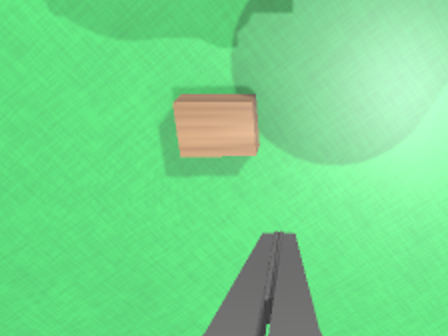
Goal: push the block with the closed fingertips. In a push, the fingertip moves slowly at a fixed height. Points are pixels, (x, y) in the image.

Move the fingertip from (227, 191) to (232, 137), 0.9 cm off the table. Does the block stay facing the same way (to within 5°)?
No
